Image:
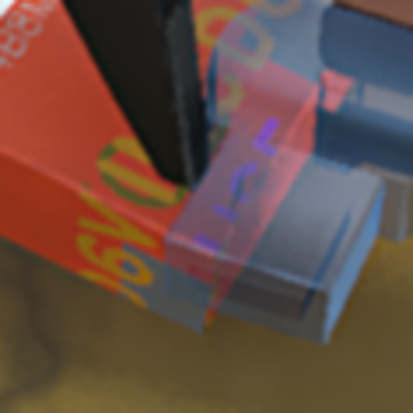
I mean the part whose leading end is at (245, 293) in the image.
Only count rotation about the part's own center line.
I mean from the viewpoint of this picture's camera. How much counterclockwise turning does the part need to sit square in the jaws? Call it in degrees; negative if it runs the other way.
6
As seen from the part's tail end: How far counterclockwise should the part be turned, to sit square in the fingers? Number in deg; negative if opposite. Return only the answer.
-6
